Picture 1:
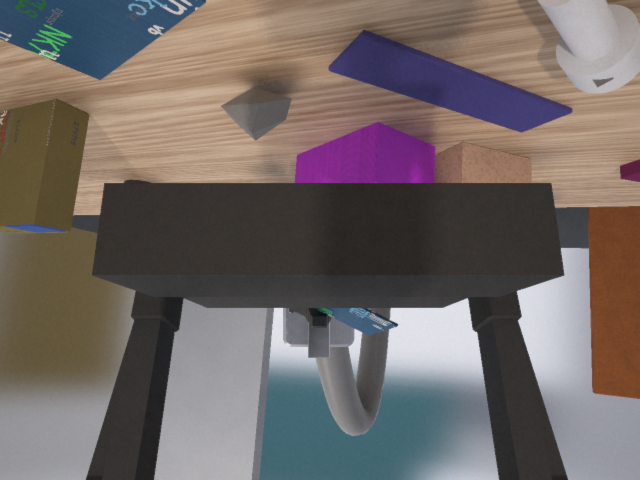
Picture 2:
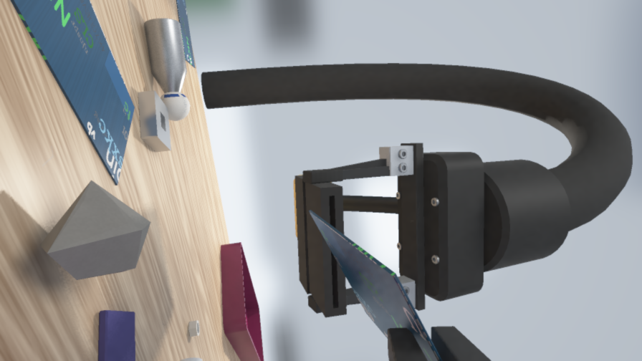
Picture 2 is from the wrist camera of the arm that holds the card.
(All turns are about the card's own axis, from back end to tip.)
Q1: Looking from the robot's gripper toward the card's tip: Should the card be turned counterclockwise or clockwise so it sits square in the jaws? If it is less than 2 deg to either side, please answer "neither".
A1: Clockwise
